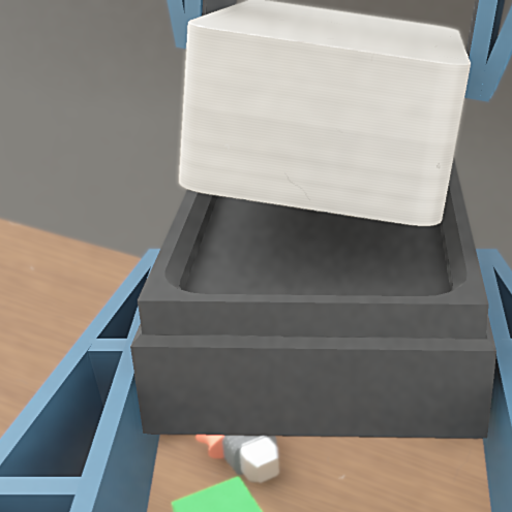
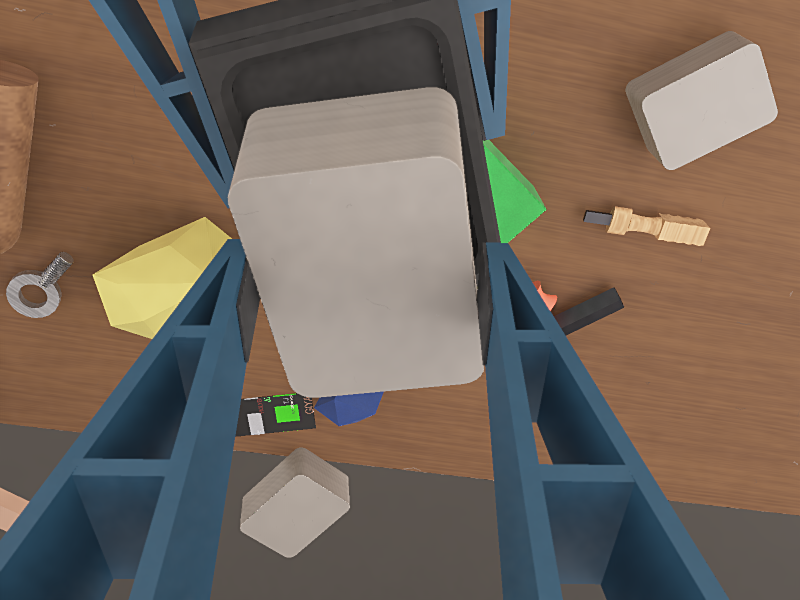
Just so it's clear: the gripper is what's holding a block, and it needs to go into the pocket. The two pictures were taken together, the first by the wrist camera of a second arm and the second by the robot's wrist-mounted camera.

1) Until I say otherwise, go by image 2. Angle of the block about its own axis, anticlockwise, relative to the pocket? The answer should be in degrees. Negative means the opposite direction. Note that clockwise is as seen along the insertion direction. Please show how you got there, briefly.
Across its leading end, its midline runs from (275, 227) to (467, 206)
Matched to the pocket, that would run from (277, 233) to (466, 200)
So it's rolled about 4° clockwise
=> -4

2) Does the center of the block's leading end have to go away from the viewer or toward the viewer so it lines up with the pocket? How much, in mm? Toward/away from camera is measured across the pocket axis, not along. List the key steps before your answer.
Image 2: leading end at (370, 217), pocket at (364, 180)
Image 1: leading end at (325, 165), pocket at (322, 208)
Let g be the gap along the axis, d the offset away from image 2's camera, and s the offset to the right in image 2
s ≈ 0.2 mm
In image 2 it looks 7.6 mm out along the axis: 0.43 g + 0.9 d = 7.6
In image 1 it looks 7.6 mm out along the axis: 0.91 g + 0.4 d + 0.07 s = 7.6
Solving: g = 5.9 mm, d = 5.6 mm
=> Toward, 5.6 mm

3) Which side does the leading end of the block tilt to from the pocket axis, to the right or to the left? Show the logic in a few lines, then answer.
Leading end at (370, 217)
20 mm back along its center line: (367, 280)
If it were straight, that would be at (377, 267)
The difference has a component of 12.0 px to the left
At about 5.3 px/mm, that's 12.0 / 5.3 = 2.3 mm
Its tail end leans asin(2.3 / 20) = 7° that way, so its leading end points to the right
=> Right

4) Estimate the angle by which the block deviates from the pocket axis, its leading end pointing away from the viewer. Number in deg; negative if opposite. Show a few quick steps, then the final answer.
If it were straight, the block would be seen about 28° from end-on
It's seen about 37° from end-on
Its tail end leans 37 - 28 = 9° away from the viewer, so its leading end points toward the viewer
=> -9

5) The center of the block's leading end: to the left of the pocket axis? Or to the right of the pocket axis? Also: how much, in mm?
Right, 0.2 mm

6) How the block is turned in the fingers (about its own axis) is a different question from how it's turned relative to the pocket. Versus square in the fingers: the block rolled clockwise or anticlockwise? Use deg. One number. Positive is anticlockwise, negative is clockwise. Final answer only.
9

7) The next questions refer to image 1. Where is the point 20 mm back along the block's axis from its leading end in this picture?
(340, 48)

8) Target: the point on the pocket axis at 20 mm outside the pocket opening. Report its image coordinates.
(321, 95)

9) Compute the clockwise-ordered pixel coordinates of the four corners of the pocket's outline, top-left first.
(225, 149), (432, 151), (456, 290), (171, 286)

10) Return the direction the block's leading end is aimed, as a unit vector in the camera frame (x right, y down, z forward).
[-0.13, 0.91, 0.40]

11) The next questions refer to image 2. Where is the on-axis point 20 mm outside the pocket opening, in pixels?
(370, 226)

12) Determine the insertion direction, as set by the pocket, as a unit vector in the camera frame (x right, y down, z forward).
[-0.09, -0.55, 0.83]

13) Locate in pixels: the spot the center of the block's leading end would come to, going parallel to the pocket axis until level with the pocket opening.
(368, 204)

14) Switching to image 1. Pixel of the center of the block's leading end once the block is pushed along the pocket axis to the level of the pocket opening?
(326, 195)

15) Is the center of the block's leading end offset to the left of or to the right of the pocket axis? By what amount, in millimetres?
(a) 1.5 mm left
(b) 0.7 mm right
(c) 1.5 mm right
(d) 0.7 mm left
b

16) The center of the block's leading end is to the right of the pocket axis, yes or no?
Yes

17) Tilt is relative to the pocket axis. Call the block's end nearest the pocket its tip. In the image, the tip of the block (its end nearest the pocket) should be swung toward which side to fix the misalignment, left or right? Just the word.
right
